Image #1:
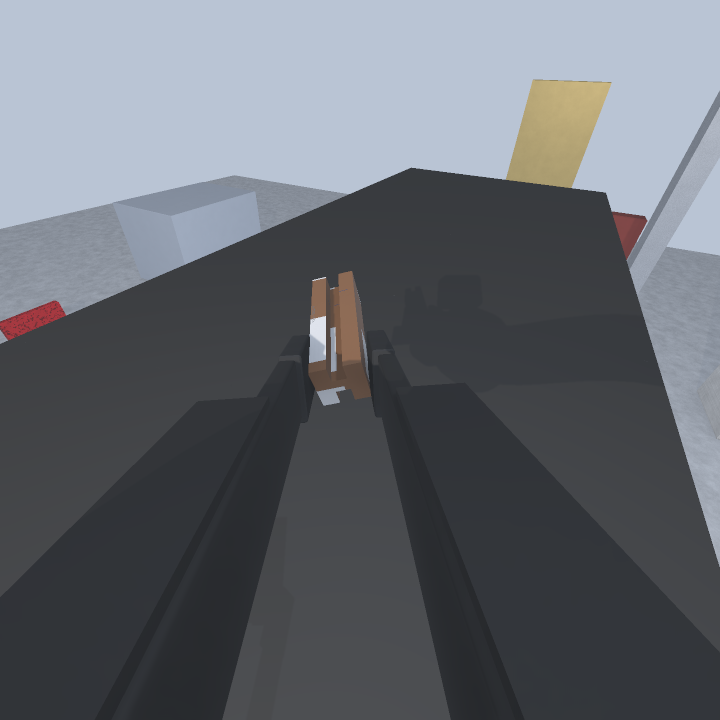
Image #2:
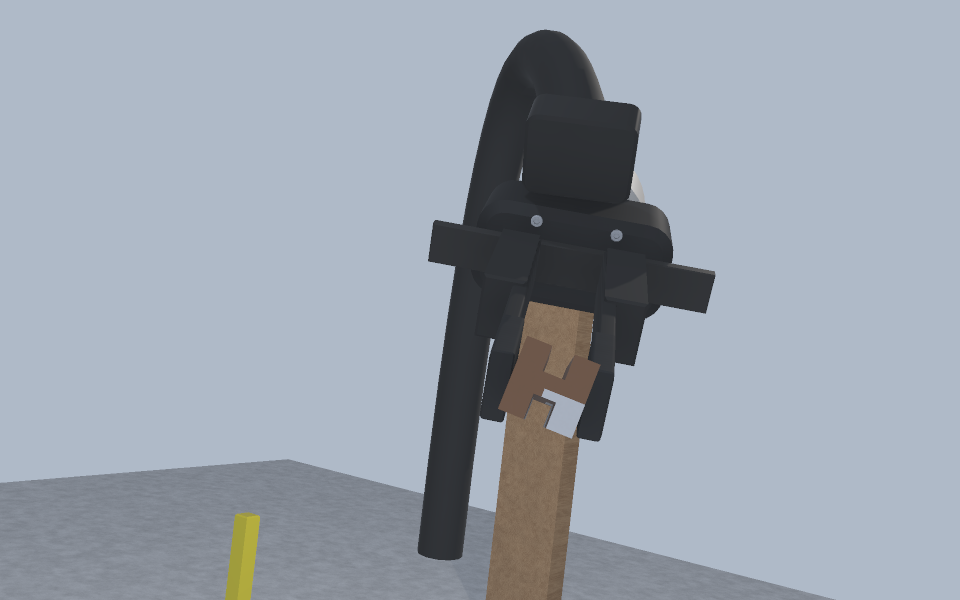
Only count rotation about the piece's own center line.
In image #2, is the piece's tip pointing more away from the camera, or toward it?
Toward
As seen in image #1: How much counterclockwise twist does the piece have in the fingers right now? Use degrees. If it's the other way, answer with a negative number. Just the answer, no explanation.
11
